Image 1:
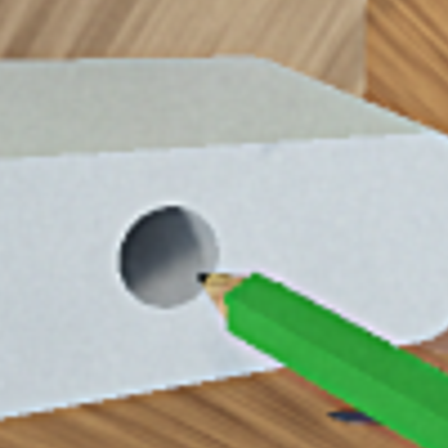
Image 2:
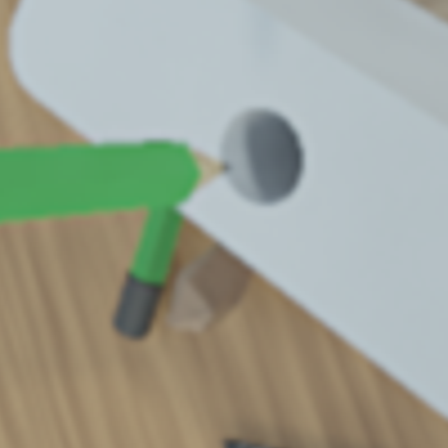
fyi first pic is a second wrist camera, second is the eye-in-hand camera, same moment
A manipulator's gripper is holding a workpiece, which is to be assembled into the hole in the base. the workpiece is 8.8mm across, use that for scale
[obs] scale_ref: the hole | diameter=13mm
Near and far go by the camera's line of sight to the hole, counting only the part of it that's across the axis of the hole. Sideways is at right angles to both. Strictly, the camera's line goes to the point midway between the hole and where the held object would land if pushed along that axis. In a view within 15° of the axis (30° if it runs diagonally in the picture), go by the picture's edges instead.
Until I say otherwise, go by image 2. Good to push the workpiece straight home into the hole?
Yes. It's lined up and straight, so push it straight in.
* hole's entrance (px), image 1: (169, 258)
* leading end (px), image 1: (201, 276)
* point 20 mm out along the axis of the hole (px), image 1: (256, 310)
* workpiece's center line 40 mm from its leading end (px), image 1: (409, 395)
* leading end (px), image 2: (227, 167)
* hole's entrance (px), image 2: (261, 156)
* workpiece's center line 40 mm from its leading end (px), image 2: (17, 183)
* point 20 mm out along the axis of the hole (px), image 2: (174, 167)
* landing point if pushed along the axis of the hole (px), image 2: (264, 162)
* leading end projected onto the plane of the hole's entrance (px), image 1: (164, 254)
